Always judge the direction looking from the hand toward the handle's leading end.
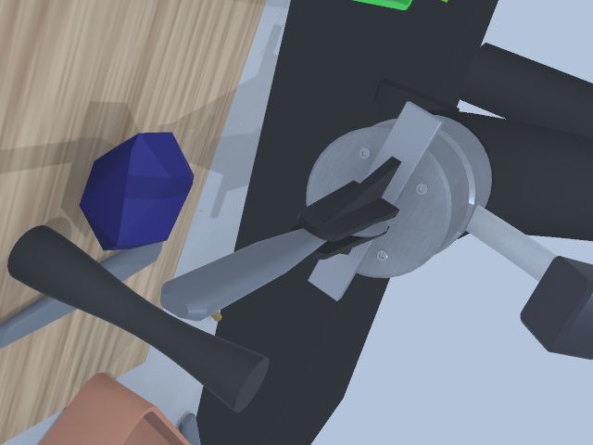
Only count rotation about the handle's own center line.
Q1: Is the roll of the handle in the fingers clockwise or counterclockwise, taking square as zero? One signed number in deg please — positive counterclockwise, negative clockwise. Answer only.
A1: -7.3
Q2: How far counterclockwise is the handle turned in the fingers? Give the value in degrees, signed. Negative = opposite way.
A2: -7.3
